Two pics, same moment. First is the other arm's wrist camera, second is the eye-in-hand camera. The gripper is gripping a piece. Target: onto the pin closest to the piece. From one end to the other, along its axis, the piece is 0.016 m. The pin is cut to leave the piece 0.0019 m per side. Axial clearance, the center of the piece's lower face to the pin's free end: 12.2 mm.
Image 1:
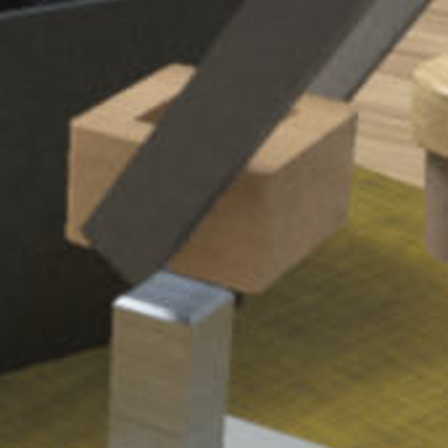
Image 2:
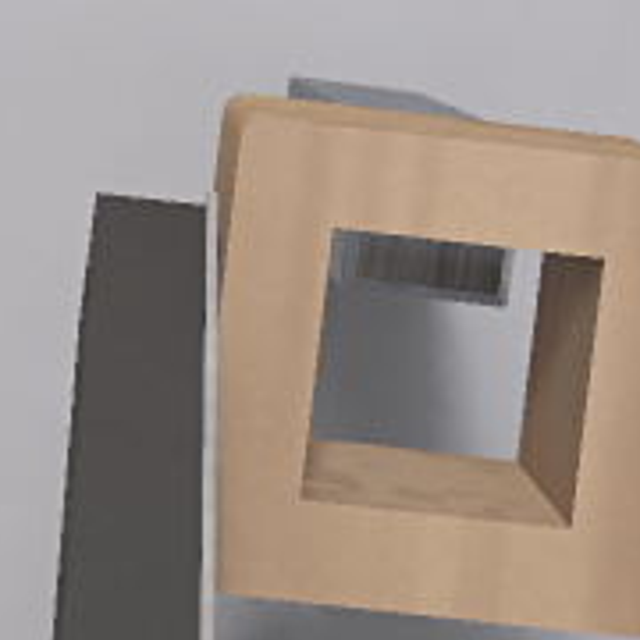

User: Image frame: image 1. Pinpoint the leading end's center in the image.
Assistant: (208, 229)
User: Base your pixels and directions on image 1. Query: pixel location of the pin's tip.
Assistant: (174, 293)
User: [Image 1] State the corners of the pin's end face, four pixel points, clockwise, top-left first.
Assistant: (123, 296), (161, 270), (225, 289), (189, 316)
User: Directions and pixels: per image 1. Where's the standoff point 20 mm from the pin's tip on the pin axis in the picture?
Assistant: (182, 157)
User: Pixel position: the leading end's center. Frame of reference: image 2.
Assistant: (410, 326)
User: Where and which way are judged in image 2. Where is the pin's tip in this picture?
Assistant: (437, 214)
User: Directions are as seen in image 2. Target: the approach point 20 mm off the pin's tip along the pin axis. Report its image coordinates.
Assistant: (494, 255)
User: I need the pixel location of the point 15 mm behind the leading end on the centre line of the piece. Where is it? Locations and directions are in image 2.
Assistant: (449, 375)
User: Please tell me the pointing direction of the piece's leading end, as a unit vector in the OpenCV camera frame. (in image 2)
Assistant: [-0.04, -0.03, 1.00]
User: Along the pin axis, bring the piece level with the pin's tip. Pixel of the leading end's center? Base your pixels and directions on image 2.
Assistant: (382, 296)
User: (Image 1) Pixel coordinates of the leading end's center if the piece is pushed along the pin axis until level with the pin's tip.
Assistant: (203, 313)
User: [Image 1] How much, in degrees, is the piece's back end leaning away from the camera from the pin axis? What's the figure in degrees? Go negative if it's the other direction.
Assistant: -1.1
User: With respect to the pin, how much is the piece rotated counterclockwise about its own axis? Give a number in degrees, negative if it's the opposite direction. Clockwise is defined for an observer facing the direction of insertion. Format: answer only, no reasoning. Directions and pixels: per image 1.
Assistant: 1.1
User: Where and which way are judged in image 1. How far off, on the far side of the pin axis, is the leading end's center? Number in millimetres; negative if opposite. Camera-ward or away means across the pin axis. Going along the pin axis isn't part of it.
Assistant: -6
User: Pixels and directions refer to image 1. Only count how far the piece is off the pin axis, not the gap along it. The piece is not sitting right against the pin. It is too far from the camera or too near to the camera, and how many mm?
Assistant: Too near to the camera, by 6 mm.
